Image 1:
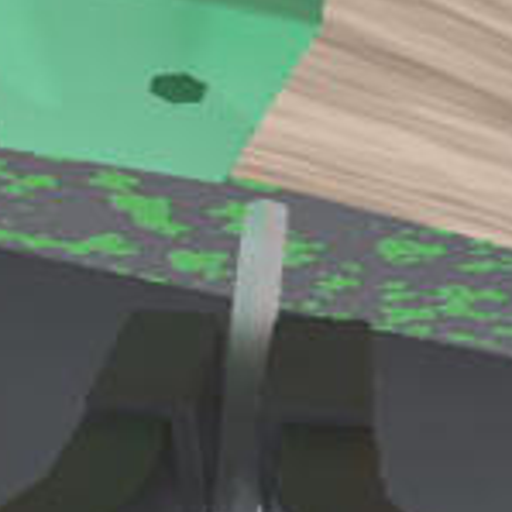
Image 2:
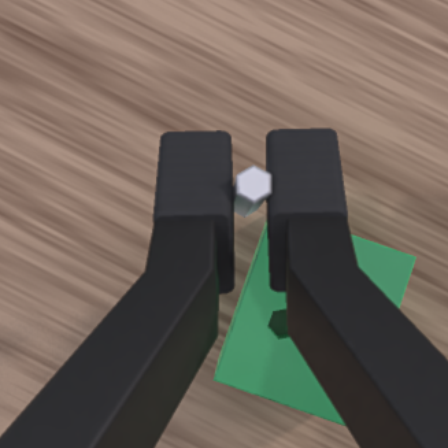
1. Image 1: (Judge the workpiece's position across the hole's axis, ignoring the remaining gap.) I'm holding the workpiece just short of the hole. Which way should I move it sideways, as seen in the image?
Left.

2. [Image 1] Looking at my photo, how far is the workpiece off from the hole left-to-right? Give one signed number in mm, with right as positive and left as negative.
+10.7 mm

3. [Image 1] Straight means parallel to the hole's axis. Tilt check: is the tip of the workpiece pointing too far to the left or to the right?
right

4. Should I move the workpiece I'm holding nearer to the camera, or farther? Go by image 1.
I should move it nearer.

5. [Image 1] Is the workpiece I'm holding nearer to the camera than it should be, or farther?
It's farther than it should be.

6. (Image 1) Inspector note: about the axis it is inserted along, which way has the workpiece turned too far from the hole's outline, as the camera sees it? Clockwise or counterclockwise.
counterclockwise

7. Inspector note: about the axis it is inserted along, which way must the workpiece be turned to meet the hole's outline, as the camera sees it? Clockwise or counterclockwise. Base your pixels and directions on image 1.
clockwise

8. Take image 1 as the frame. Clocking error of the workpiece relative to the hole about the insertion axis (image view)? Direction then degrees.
CCW 20 deg

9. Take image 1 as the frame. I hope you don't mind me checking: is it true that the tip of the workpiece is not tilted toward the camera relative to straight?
No

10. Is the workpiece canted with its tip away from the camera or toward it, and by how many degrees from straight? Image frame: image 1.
Tip toward the camera, 2°

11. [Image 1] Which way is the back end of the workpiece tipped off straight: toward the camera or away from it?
The back end is tipped away from the camera.
